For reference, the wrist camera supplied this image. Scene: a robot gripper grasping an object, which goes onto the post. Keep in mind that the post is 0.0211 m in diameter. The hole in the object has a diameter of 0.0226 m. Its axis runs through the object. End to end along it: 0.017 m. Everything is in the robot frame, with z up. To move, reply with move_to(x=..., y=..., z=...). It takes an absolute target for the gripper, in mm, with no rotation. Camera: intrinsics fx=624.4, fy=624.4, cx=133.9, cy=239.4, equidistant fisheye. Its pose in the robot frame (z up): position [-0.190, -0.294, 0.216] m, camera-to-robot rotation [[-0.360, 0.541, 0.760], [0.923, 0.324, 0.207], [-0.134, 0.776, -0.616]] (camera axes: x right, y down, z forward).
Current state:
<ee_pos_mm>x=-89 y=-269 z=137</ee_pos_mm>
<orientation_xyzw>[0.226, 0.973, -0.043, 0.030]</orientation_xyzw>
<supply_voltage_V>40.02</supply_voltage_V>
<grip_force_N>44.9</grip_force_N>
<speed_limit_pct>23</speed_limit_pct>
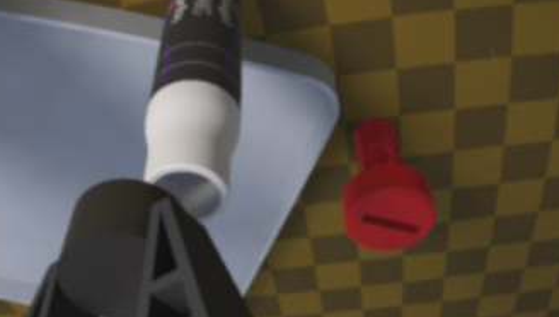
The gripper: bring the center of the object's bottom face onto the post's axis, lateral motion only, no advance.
move_to(x=-89, y=-257, z=137)

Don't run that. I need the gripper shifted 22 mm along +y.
move_to(x=-89, y=-247, z=137)
